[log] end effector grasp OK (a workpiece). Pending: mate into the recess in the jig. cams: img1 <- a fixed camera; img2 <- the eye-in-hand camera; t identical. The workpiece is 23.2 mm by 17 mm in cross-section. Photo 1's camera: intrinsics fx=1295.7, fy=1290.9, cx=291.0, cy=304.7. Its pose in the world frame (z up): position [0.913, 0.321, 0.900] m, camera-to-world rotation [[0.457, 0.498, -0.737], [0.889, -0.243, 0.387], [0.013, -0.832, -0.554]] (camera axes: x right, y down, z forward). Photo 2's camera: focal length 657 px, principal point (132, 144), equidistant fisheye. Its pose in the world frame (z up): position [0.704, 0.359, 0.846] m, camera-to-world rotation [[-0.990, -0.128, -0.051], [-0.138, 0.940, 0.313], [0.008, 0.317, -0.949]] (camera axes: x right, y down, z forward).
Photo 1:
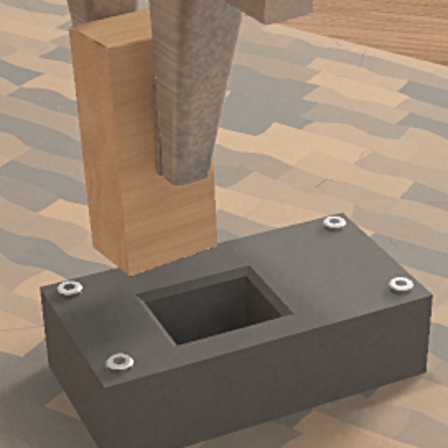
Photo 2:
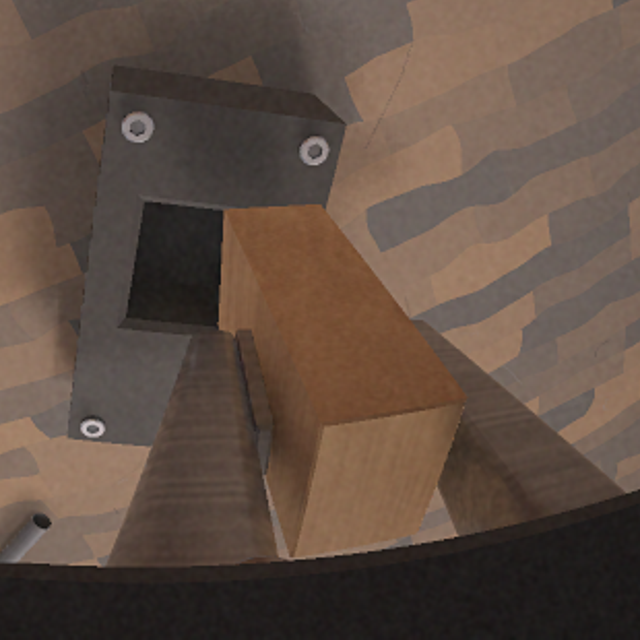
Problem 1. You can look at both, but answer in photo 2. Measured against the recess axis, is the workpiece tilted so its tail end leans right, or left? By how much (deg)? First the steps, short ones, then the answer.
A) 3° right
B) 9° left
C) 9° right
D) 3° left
Tip at (267, 265)
50 mm back along its center line: (368, 469)
If it were straight, that would be at (346, 472)
The difference has a component of 22.3 px right
At about 8.68 px/mm, that's 22.3 / 8.68 = 2.6 mm
Its tail end leans asin(2.6 / 50) = 3° that way, so its tip points left
=> A
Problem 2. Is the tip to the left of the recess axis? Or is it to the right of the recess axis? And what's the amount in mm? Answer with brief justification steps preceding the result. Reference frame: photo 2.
Tip at (267, 265), recess at (186, 272)
Gap along the axis ≈ 10.9 mm
Pushed straight in, it lands at (256, 238)
Its miss has a component of 77.3 px right
Scale that way ≈ 5.2 px/mm
Offset = 77.3 / 5.2 = 14.9 mm
=> Right, 14.9 mm
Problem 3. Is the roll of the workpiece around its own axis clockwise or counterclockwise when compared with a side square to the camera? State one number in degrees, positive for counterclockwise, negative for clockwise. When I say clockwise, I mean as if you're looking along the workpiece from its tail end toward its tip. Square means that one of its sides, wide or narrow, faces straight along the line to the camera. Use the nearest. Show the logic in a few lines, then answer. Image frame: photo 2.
Across its tip, its midline runs from (220, 268) to (313, 262)
Square to the camera, that would run from (225, 287) to (310, 243)
So it's rolled about 27° clockwise
=> -27
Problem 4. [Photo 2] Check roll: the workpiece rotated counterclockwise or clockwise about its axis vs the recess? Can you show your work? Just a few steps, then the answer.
Across its tip, its midline runs from (220, 268) to (313, 262)
Matched to the recess, that would run from (221, 262) to (312, 268)
So it's rolled about 9° counterclockwise
=> Counterclockwise
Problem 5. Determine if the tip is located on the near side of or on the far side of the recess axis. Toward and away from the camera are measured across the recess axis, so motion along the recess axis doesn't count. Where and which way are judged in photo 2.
Near side
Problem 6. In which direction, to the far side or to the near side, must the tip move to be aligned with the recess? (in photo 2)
Far side
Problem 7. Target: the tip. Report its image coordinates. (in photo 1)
(155, 247)
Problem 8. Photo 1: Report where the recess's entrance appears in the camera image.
(213, 304)
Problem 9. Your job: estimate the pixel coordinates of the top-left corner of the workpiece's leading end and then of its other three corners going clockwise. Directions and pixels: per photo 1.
(92, 248), (178, 220), (217, 246), (129, 277)
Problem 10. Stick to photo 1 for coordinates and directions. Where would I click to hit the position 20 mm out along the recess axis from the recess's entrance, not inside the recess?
(211, 229)
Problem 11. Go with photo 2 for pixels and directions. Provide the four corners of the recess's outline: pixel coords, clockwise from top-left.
(144, 204), (250, 216), (223, 331), (125, 322)
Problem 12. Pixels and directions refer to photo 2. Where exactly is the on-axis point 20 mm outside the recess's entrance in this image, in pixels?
(195, 330)
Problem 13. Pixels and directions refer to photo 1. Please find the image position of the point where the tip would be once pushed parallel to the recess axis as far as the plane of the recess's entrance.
(157, 287)
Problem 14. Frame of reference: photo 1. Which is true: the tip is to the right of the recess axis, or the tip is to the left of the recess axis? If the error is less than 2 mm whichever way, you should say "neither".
Left
